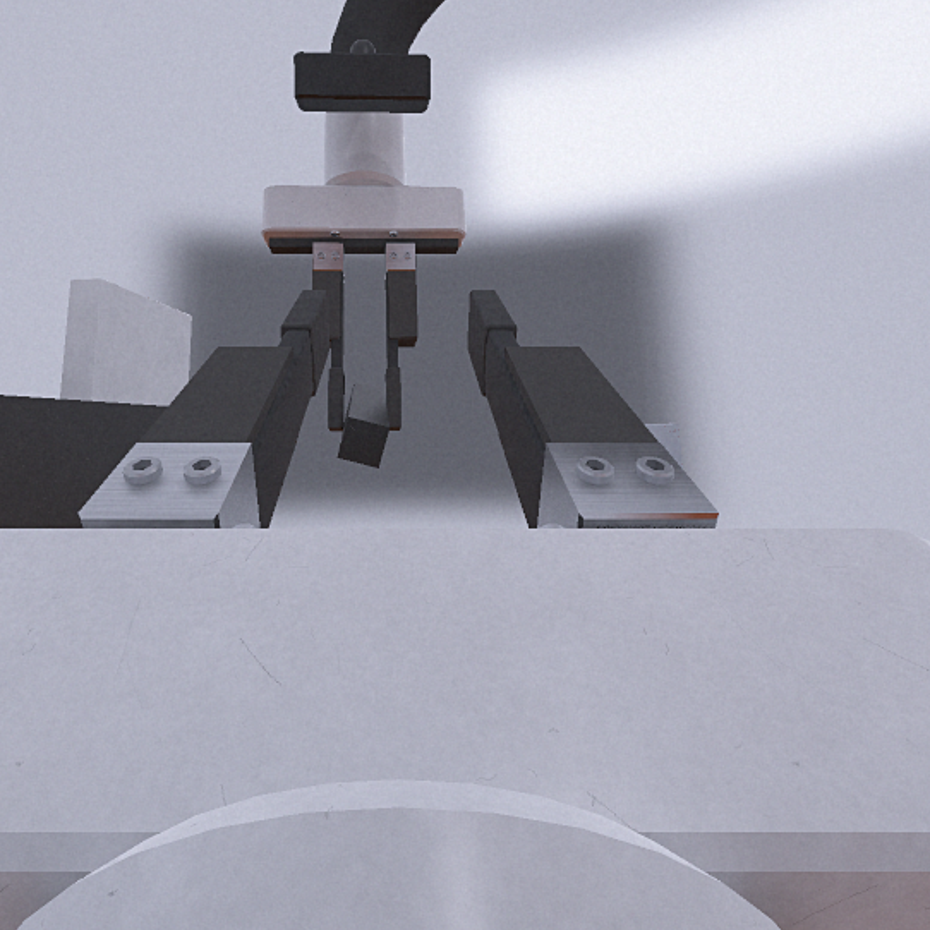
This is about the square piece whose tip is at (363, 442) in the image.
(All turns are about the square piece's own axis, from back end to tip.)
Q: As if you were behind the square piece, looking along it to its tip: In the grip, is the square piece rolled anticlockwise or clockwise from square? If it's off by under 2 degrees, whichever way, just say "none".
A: Anticlockwise
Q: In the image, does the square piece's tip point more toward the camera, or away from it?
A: Toward
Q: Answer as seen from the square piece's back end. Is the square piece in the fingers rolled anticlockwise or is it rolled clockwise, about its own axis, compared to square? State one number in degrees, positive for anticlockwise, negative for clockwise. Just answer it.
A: 16
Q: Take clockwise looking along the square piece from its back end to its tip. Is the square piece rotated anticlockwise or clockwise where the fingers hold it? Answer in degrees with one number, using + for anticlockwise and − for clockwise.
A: 16
